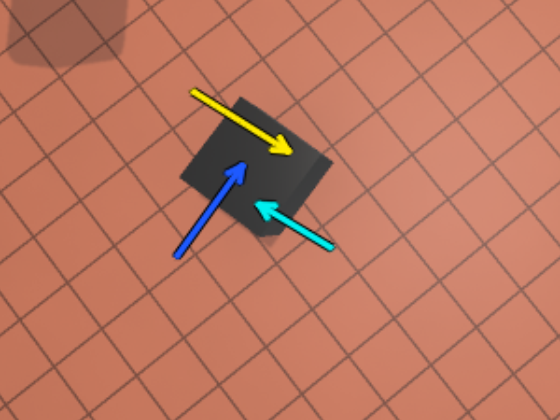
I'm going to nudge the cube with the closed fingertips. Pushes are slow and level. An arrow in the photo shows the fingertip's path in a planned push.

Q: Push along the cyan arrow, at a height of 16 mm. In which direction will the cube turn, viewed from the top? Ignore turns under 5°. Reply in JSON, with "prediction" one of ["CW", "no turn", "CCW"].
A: {"prediction": "CW"}
